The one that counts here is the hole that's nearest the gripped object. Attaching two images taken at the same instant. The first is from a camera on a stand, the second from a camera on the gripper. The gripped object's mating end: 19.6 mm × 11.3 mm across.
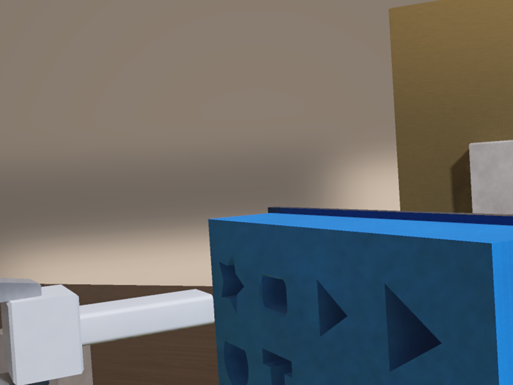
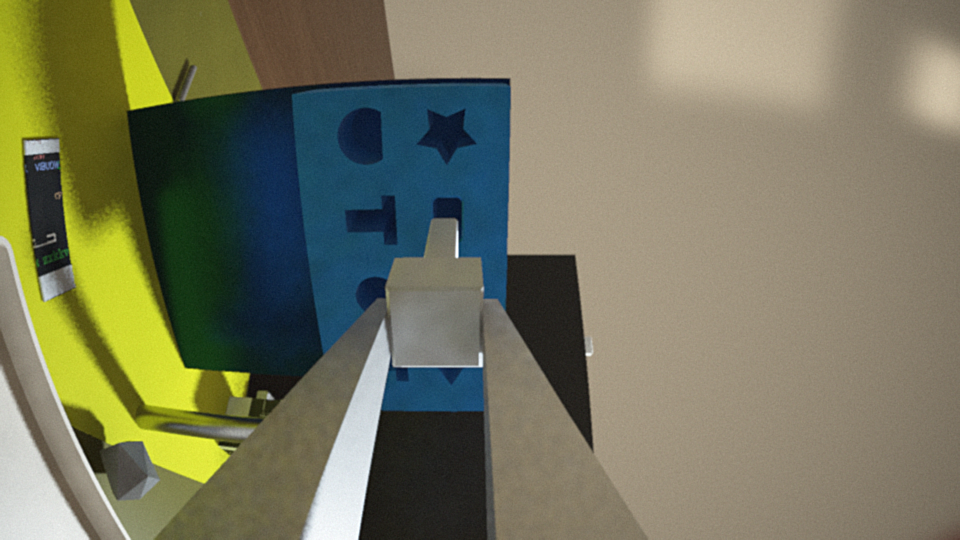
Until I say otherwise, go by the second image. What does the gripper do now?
It's lined up and straight, so push it straight in.
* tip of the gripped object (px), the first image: (204, 305)
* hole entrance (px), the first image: (272, 294)
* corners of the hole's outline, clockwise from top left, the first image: (259, 274), (284, 281), (286, 315), (261, 307)
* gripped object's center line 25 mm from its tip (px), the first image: (143, 315)
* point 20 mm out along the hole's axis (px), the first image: (228, 301)
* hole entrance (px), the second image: (447, 219)
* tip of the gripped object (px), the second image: (444, 240)
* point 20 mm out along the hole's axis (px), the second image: (446, 233)
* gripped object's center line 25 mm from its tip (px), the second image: (442, 263)
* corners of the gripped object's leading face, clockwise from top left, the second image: (430, 218), (457, 218), (458, 261), (432, 261)
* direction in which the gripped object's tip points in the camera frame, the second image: [-0.01, -0.41, 0.91]
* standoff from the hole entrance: 31 mm
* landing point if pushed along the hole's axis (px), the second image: (447, 218)
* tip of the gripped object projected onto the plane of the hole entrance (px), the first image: (271, 295)
